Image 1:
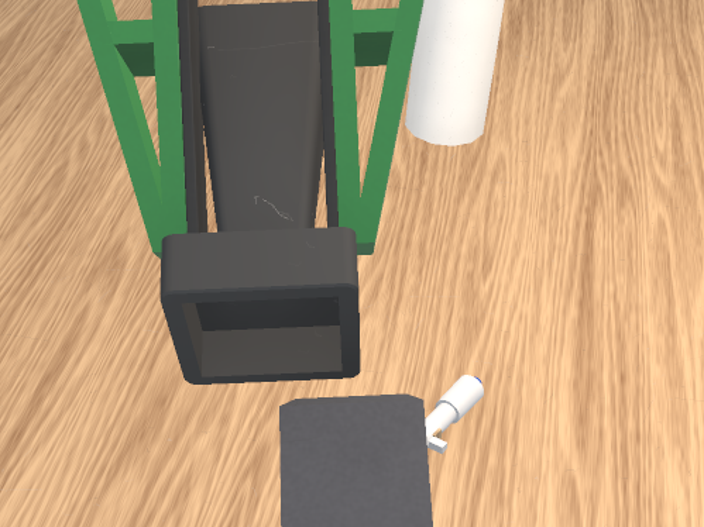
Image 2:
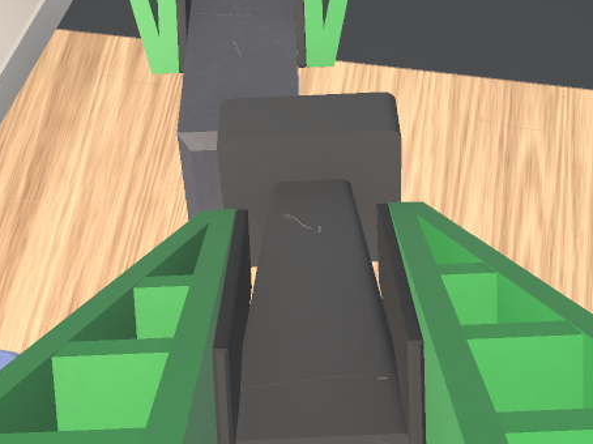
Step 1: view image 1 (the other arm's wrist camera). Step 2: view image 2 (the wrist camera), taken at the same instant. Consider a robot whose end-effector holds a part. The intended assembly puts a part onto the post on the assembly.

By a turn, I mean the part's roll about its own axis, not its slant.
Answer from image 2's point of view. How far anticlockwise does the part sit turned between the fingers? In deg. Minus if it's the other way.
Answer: 0
